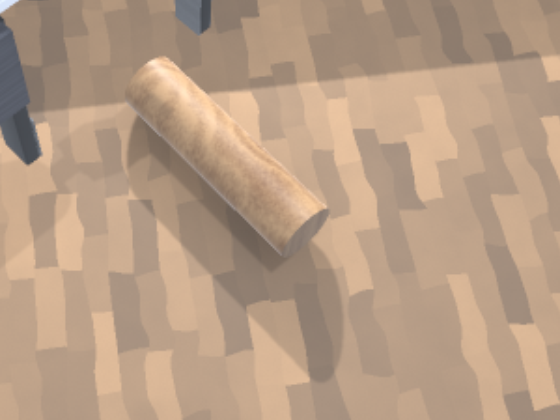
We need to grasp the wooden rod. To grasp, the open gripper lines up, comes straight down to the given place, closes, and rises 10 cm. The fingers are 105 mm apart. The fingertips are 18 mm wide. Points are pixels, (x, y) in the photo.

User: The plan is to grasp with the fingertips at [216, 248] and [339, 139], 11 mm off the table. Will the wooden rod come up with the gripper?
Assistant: Yes.
